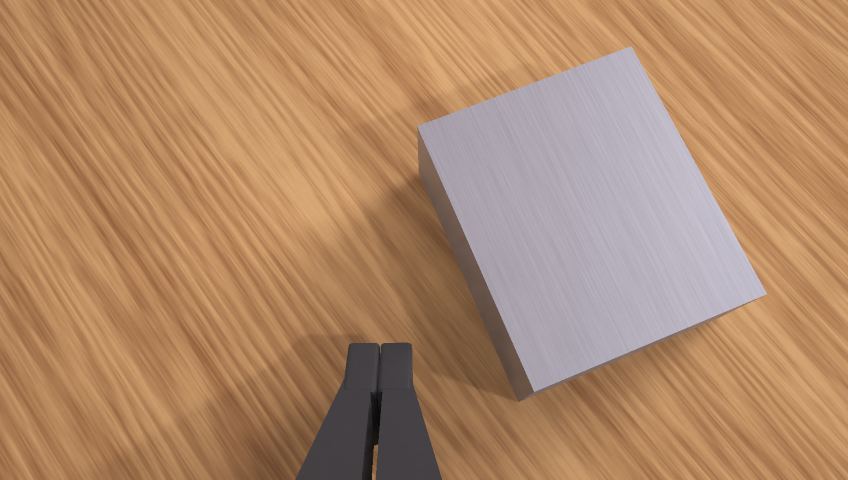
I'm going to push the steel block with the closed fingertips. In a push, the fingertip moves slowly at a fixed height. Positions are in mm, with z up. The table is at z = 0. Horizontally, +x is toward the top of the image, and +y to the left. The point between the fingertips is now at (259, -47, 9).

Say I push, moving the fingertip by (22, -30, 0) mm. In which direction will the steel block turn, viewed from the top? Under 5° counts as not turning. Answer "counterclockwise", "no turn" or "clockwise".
no turn

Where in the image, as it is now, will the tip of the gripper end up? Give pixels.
(515, 271)

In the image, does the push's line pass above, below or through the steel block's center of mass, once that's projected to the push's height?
Through it
